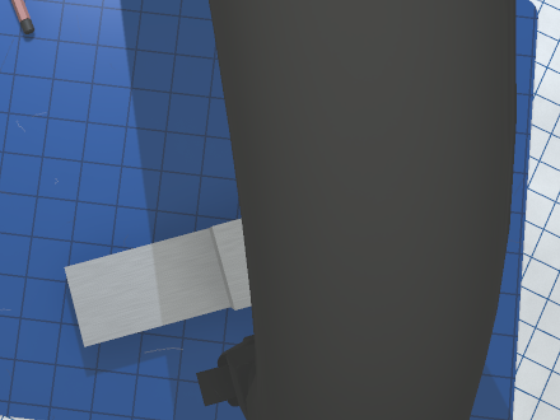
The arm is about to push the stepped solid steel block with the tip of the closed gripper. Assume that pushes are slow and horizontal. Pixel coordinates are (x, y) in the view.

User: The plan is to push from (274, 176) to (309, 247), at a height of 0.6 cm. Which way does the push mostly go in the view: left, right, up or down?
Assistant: down

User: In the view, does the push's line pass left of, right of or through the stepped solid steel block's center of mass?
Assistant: Right of it

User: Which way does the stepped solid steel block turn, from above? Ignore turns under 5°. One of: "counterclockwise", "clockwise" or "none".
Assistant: clockwise
